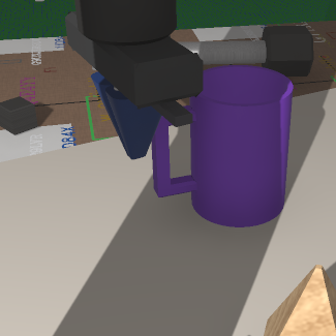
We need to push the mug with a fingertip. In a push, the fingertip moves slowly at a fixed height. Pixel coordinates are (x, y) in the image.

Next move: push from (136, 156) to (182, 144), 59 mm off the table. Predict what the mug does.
It slides along with almost no turn.
